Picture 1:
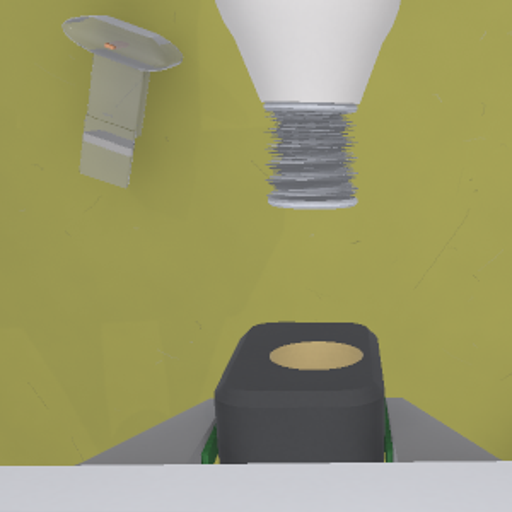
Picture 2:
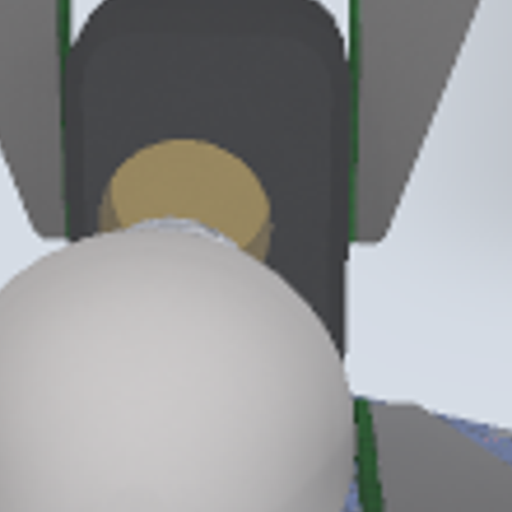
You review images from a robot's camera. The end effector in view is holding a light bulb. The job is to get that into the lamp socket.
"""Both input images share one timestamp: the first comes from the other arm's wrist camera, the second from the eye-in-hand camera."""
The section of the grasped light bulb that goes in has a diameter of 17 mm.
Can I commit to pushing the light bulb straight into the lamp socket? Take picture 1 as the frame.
Yes. It's lined up and straight, so guide it straight in.
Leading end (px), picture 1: (313, 204)
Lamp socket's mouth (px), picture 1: (316, 354)
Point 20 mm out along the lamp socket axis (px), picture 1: (314, 252)
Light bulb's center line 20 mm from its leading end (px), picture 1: (310, 84)
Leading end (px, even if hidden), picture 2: (172, 301)
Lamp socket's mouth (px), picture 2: (185, 225)
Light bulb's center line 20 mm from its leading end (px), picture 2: (161, 368)
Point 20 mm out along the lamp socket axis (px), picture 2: (176, 275)
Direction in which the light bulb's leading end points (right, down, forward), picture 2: [-0.05, -0.36, 0.93]
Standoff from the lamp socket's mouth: 29 mm
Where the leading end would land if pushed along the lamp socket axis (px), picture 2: (185, 225)
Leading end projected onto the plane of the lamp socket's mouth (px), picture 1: (316, 354)
